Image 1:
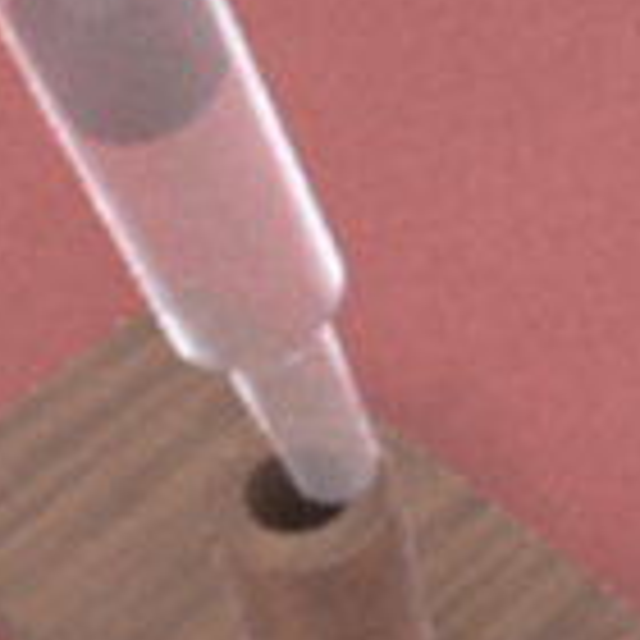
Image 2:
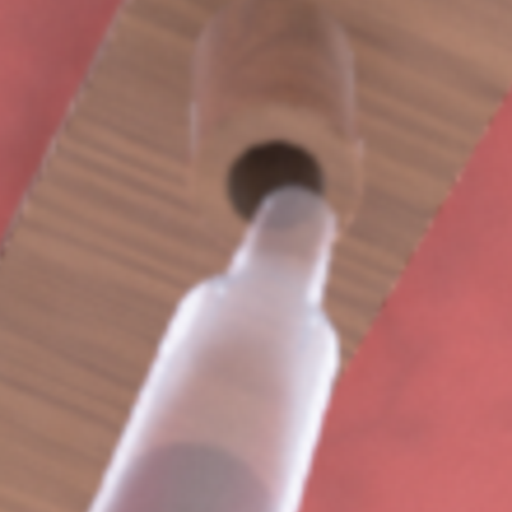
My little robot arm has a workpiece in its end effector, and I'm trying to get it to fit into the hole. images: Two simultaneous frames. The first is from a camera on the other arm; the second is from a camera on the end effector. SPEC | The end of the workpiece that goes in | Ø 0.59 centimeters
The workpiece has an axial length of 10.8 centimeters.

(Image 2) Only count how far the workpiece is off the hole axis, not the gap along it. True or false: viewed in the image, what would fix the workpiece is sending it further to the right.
False

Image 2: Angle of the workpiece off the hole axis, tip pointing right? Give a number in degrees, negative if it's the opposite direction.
+9

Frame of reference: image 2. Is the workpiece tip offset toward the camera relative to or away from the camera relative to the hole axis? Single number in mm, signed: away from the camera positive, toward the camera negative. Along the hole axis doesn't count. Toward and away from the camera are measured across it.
+2

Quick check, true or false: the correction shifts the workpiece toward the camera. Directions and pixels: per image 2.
True
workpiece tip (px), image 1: (337, 466)
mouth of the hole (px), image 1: (298, 489)
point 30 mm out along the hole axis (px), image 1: (195, 96)
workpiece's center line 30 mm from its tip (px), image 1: (175, 138)
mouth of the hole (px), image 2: (275, 185)
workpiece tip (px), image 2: (296, 223)
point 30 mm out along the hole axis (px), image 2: (282, 445)
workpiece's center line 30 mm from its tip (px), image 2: (211, 465)
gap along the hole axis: 1 mm
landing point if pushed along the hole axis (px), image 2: (295, 214)
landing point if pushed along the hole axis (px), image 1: (340, 480)

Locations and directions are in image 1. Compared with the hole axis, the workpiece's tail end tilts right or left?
left

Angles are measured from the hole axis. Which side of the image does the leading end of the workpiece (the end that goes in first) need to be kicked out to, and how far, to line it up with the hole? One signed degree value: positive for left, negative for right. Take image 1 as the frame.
7°
